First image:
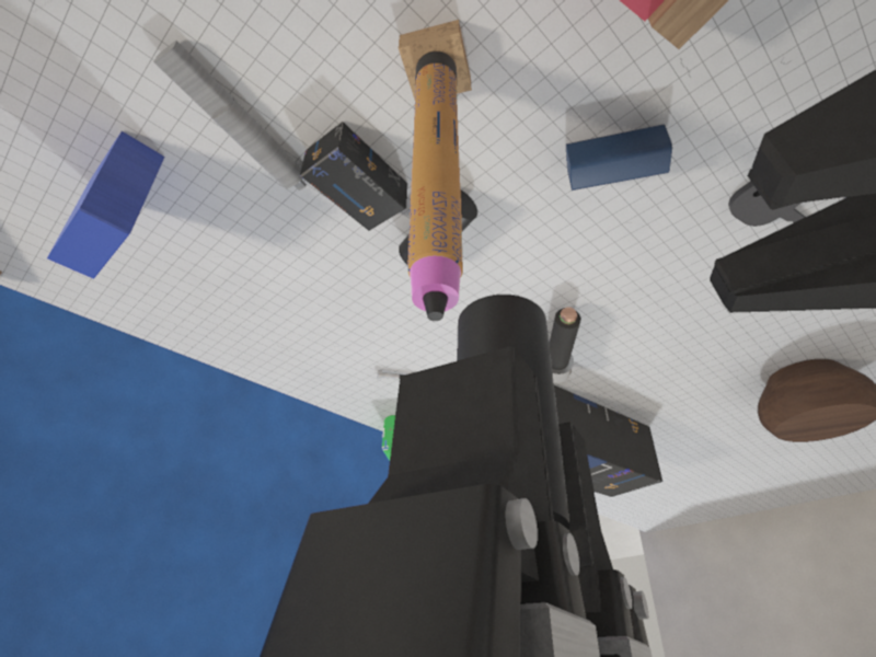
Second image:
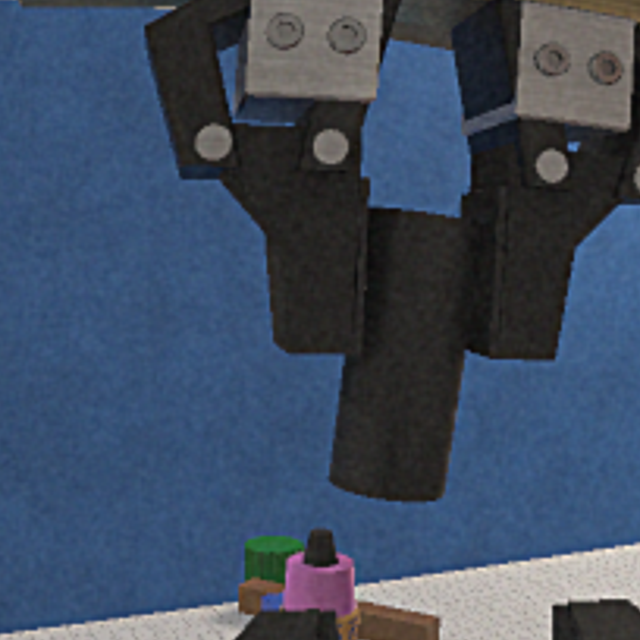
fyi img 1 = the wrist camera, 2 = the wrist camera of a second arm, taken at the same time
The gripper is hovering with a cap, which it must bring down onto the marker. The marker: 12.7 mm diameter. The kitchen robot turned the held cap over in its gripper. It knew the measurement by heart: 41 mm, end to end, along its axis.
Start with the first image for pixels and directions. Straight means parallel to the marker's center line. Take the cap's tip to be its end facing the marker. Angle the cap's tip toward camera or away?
toward
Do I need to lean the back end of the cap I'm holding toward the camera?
No.
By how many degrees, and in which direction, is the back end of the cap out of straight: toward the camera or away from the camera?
5°, toward the camera
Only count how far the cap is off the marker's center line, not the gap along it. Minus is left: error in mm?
14.2 mm
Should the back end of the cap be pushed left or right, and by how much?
Right, 2°
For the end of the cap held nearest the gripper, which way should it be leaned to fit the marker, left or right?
right
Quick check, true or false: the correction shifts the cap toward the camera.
False
